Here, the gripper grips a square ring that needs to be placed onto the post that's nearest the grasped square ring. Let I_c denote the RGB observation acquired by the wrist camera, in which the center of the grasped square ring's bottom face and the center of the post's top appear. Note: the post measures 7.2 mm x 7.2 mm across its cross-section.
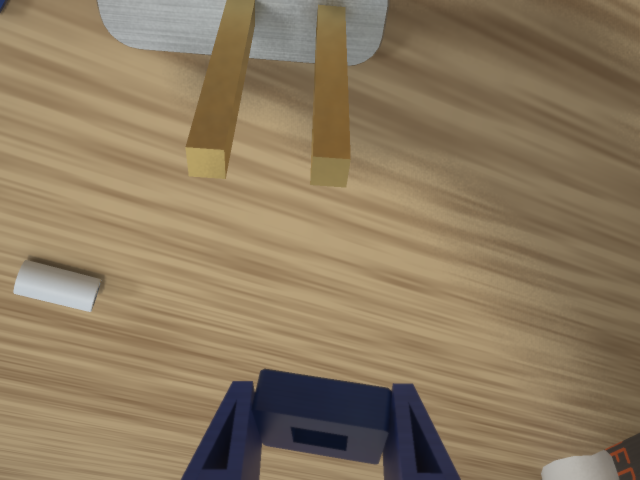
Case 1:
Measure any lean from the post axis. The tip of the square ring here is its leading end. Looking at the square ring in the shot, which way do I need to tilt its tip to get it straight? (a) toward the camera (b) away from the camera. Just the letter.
b
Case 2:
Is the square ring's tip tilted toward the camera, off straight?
Yes.
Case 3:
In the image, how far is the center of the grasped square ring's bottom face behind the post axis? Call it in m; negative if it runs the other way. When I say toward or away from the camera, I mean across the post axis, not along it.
0.003
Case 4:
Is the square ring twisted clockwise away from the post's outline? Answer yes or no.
No
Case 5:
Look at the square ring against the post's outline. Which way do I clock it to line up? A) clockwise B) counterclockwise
A
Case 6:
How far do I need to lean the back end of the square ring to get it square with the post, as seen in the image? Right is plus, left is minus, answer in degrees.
9°
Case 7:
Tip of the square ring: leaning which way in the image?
Right
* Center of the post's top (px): [329, 172]
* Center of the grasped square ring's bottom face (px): [325, 399]
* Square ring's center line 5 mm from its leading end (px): [320, 434]
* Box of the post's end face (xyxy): [310, 156, 350, 187]
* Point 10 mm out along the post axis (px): [329, 208]
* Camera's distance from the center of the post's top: 10.9 cm
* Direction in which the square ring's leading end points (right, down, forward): [0.16, -0.82, 0.55]
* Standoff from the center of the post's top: 0.045 m
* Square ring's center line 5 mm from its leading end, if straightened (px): [325, 433]
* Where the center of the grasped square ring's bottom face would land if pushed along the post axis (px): [327, 185]
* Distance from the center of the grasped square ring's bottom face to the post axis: 0.003 m
